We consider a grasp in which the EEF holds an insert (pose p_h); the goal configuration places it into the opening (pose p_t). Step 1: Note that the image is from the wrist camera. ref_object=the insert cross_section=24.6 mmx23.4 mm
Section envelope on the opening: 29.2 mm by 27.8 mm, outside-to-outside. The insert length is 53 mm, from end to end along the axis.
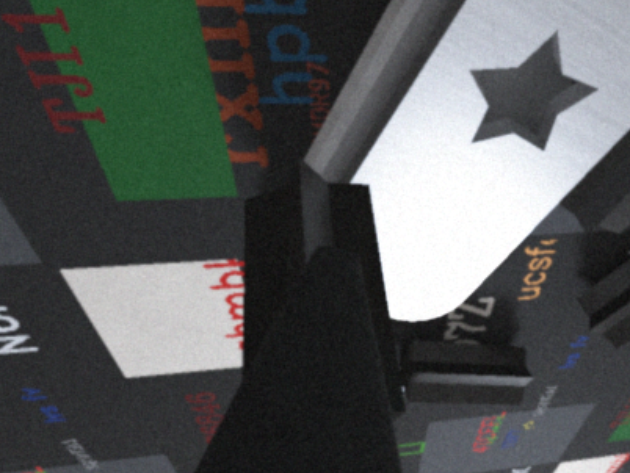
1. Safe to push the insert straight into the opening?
No. Roll the insert 15.1° clockwise, as seen from its rear end. Move the insert 48 mm right and 4 mm closer to the camera. Then slide it straight in.

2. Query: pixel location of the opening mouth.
(527,100)

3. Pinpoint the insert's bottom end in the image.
(311,202)

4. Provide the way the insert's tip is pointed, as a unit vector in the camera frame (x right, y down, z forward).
[-0.18, -0.79, 0.58]

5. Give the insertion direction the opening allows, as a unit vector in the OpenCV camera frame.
[-0.18, -0.80, 0.58]

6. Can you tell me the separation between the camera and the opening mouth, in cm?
13.2 cm

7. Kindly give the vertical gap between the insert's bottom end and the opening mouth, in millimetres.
10

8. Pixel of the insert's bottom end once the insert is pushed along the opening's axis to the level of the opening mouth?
(308,170)

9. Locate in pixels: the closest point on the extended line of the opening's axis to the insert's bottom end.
(540,129)

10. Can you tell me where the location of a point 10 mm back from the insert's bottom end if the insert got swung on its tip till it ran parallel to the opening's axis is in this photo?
(313,238)
